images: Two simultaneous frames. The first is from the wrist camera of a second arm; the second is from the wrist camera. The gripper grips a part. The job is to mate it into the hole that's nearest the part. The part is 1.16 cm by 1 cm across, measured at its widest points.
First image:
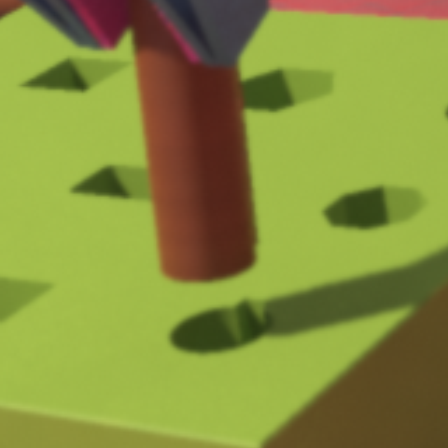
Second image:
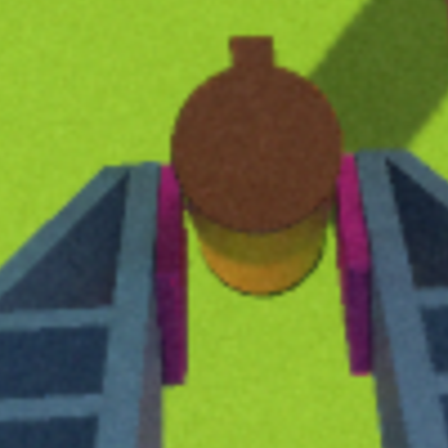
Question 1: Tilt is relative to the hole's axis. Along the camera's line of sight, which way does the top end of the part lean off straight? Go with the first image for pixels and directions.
Away from the camera
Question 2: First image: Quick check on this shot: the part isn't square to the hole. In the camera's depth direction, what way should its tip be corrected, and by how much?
Away from the camera, 2°
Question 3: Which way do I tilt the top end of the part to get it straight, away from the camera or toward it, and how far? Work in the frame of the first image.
Toward the camera, 2 degrees
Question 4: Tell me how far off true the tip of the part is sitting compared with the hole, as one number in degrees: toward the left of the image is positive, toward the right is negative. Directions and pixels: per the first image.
3°
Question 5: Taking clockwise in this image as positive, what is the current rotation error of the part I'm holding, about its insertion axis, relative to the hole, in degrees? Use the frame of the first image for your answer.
+5°
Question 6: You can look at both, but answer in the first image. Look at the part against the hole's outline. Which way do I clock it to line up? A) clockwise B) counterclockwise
B
